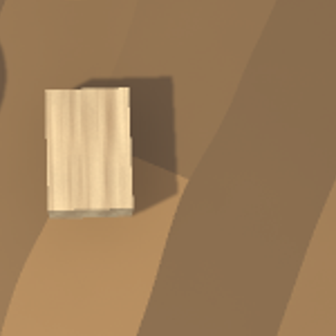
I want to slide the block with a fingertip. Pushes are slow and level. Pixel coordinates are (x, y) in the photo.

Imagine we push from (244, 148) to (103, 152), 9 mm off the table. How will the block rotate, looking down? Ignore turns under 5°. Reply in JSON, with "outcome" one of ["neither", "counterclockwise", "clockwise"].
{"outcome": "neither"}
